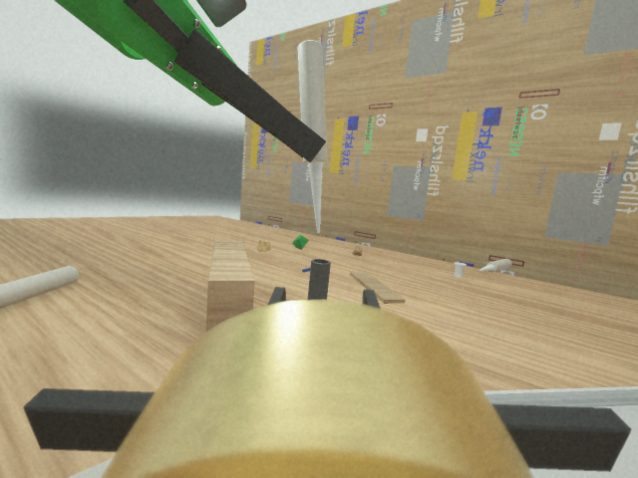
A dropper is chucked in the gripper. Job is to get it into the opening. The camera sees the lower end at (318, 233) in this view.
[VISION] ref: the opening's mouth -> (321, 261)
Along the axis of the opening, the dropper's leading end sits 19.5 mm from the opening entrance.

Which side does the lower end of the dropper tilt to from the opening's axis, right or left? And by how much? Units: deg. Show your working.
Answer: Lower end at (318, 233)
50 mm back along its center line: (315, 159)
If it were straight, that would be at (325, 158)
The difference has a component of 10.6 px left
At about 1.5 px/mm, that's 10.6 / 1.5 = 7.1 mm
Its tail end leans asin(7.1 / 50) = 8° that way, so its lower end points right
So: right, 8 deg

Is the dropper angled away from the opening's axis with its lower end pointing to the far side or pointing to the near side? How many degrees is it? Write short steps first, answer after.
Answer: If it were straight, the dropper would be seen about 82° from end-on
It's seen about 88° from end-on
Its tail end leans 88 - 82 = 6° to the far side, so its lower end points to the near side
So: near side, 6 deg
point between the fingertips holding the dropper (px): (319, 154)
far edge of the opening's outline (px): (321, 259)
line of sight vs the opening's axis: 77 deg
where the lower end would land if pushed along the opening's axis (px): (315, 260)
